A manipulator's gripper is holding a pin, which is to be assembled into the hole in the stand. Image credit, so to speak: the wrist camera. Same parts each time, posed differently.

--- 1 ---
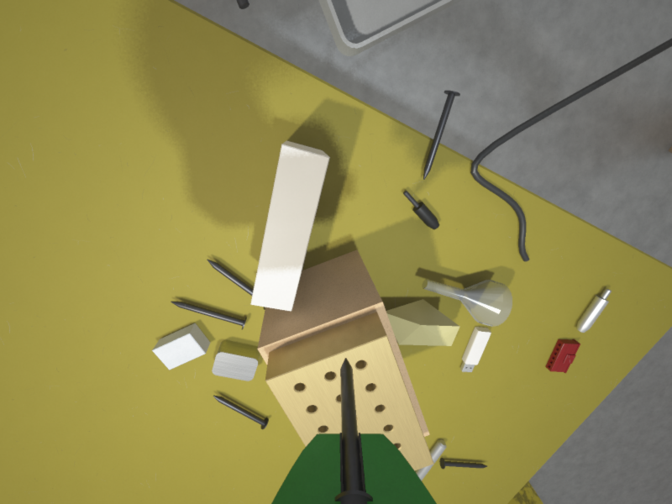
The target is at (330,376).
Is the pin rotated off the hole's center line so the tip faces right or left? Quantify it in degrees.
Right, 5.4°
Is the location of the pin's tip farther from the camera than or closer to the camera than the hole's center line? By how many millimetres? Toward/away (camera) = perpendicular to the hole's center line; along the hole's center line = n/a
Closer, 32.0 mm
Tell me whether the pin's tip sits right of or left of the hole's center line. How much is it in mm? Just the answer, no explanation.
Right, 9.3 mm
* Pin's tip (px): (345,358)
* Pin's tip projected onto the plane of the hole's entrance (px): (339,328)

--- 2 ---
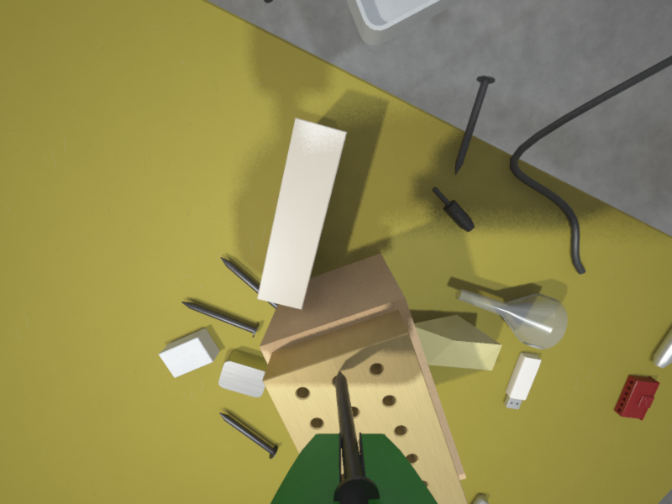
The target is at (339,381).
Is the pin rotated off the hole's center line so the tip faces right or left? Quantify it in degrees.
Left, 3.4°
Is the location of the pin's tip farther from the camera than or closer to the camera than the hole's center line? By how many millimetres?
Closer, 6.1 mm
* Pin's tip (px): (339,371)
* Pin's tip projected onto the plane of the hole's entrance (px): (339,370)

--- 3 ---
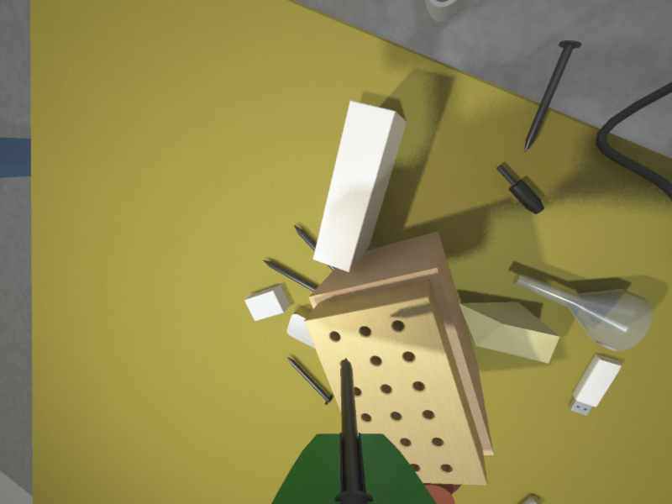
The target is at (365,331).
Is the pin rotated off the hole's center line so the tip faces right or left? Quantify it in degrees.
Left, 16.3°
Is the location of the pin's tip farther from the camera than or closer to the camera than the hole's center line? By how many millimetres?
Closer, 1.8 mm
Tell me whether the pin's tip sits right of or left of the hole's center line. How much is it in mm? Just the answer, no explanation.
Left, 3.4 mm
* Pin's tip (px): (345,358)
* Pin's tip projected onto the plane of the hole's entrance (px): (360,326)

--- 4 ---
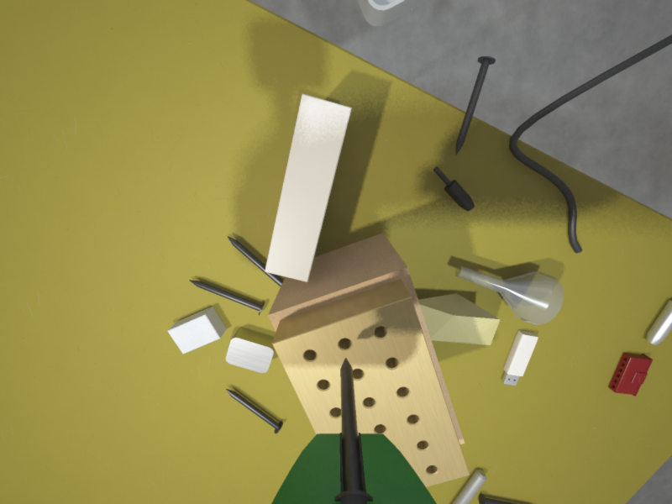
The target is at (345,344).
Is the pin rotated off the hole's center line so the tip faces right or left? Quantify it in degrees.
0.0°
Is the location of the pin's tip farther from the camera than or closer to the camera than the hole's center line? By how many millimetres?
0.0 mm
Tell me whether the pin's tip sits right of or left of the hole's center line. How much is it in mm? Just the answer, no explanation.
0.0 mm
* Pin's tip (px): (345,358)
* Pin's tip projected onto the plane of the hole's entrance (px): (345,344)
